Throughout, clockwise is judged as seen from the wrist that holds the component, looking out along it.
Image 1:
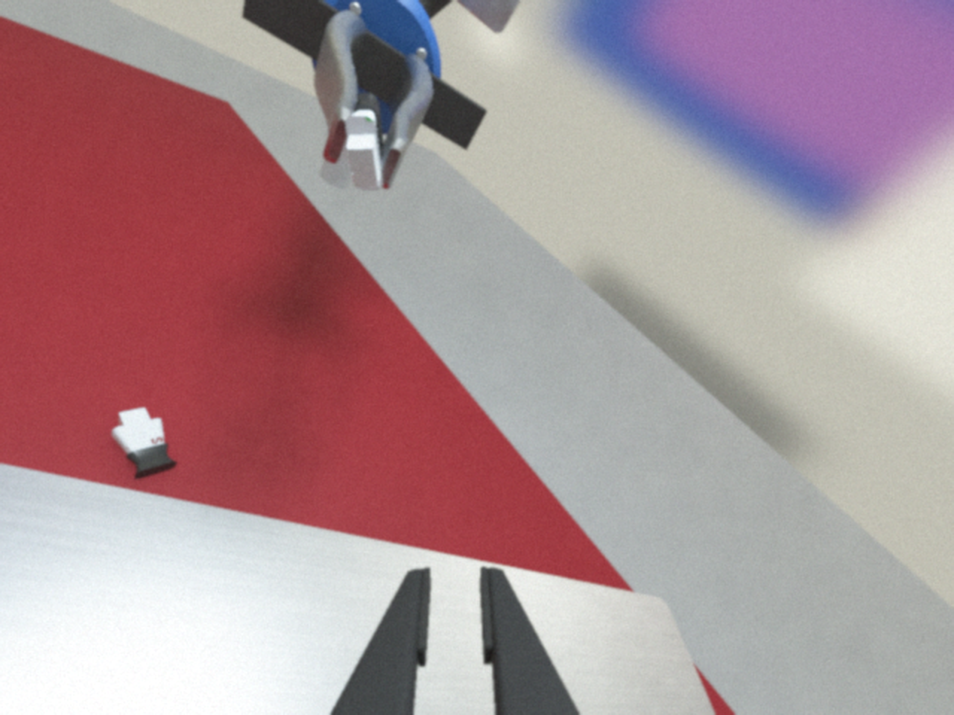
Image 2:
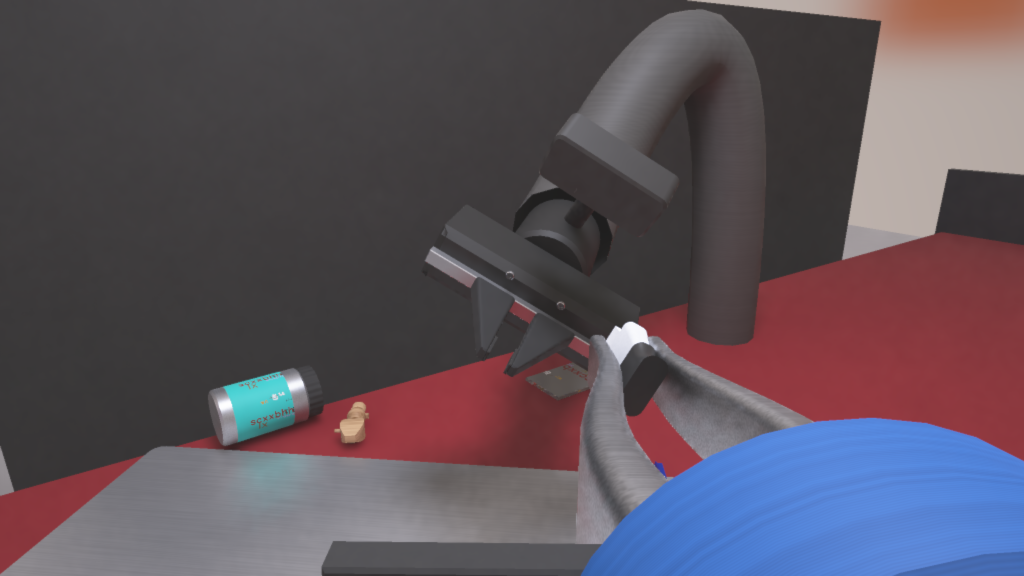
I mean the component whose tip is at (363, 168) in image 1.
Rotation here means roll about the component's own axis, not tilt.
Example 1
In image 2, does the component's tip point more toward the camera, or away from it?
away
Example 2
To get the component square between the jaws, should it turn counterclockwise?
yes
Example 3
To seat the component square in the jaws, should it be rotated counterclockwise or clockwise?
counterclockwise
